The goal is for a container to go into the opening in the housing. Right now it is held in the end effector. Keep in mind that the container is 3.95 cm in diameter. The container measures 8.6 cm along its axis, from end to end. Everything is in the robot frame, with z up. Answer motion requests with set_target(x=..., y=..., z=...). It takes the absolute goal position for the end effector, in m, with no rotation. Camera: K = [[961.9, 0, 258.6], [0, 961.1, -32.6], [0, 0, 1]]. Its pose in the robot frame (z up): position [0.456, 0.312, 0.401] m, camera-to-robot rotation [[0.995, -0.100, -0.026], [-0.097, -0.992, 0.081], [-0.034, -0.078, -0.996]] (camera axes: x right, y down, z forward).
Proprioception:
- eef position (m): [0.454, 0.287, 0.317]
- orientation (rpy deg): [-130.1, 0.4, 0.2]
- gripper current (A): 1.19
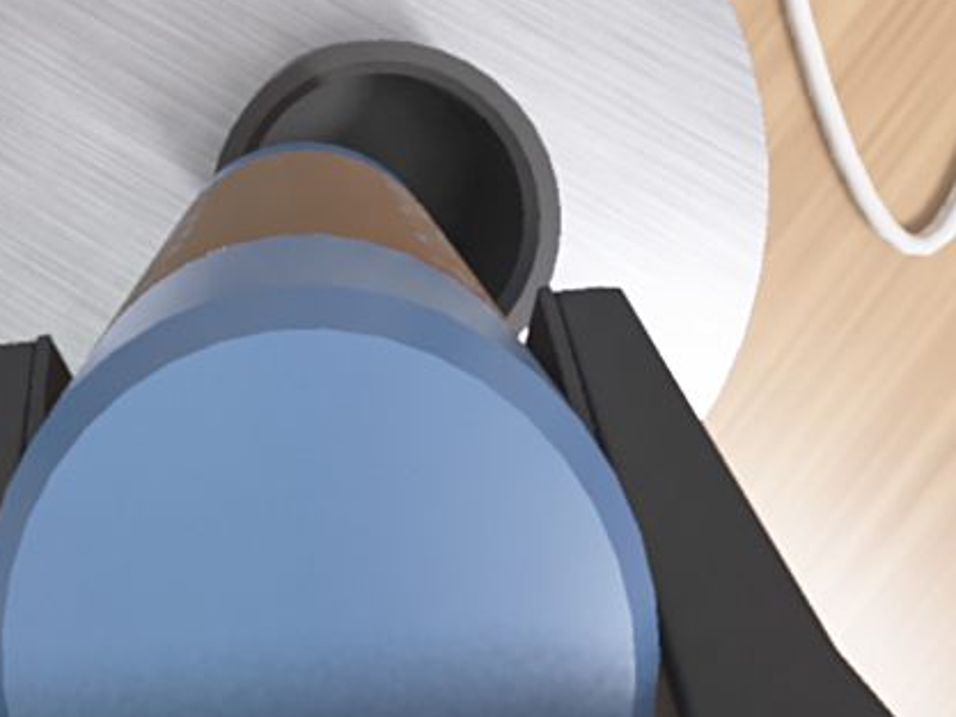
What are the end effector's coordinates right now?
[0.454, 0.287, 0.317]

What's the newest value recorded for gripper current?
1.19 A
